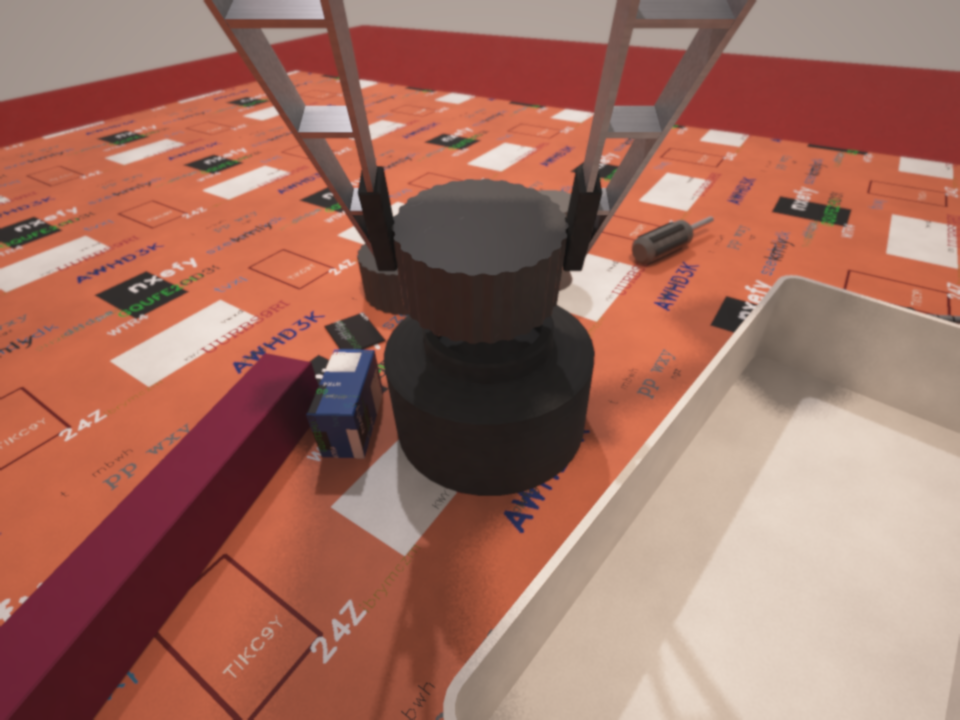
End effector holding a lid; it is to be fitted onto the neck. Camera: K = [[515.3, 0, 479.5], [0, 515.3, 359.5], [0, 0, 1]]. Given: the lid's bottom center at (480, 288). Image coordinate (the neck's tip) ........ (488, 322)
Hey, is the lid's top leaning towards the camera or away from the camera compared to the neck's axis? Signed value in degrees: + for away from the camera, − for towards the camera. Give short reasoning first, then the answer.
Bottom at (480, 288)
20 mm back along its center line: (480, 242)
If it were straight, that would be at (478, 239)
The difference has a component of 3.0 px towards the camera
At about 1.36 px/mm, that's 3.0 / 1.36 = 2.2 mm
Its top leans asin(2.2 / 20) = 6° that way, so its bottom points away from the camera
Answer: -6
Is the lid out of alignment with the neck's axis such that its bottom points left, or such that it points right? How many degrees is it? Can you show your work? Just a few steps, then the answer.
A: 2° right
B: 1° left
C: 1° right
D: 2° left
Bottom at (480, 288)
20 mm back along its center line: (480, 242)
If it were straight, that would be at (478, 239)
The difference has a component of 1.6 px right
At about 2.88 px/mm, that's 1.6 / 2.88 = 0.6 mm
Its top leans asin(0.6 / 20) = 2° that way, so its bottom points left
Answer: D
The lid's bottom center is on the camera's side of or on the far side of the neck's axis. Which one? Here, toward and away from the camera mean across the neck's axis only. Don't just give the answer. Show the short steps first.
Bottom at (480, 288), neck at (488, 322)
Gap along the axis ≈ 20.3 mm
Pushed straight on, it lands at (481, 331)
Its miss has a component of 8.9 px towards the camera
Scale that way ≈ 1.49 px/mm
Offset = 8.9 / 1.49 = 6.0 mm
Answer: camera's side
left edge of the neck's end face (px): (424, 324)
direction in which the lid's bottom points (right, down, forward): [0.00, 0.68, 0.73]
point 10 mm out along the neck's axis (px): (487, 302)
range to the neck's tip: 21.1 cm
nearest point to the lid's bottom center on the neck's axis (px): (487, 279)
